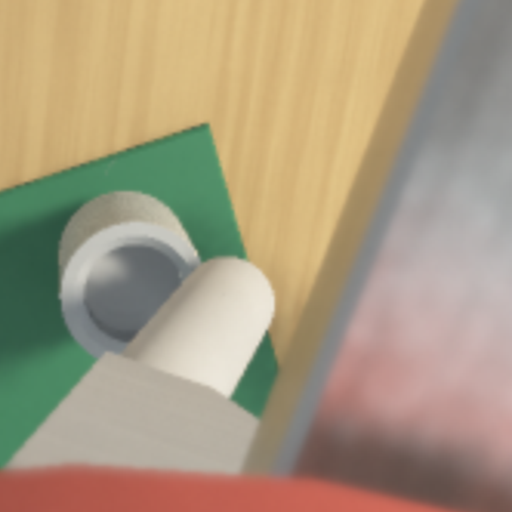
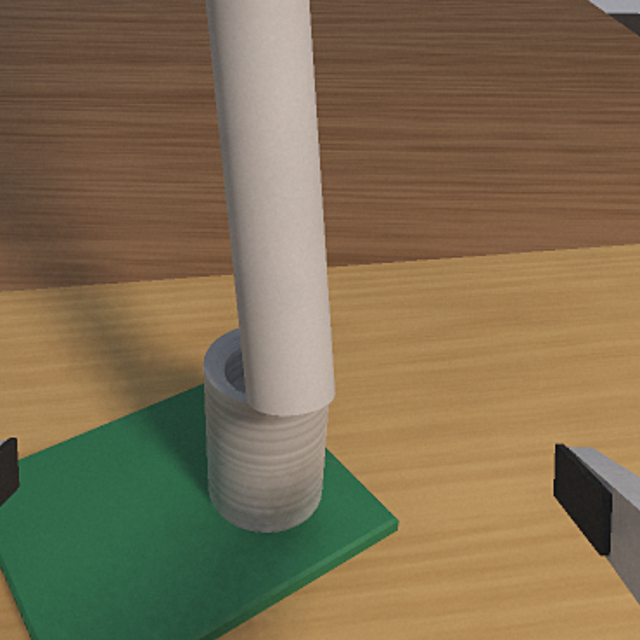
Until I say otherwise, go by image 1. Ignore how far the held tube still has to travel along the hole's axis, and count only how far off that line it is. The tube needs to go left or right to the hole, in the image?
Left
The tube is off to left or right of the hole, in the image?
Right
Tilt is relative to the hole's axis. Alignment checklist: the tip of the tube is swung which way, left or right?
right
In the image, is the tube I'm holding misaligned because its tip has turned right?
Yes
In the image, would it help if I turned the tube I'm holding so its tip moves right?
No
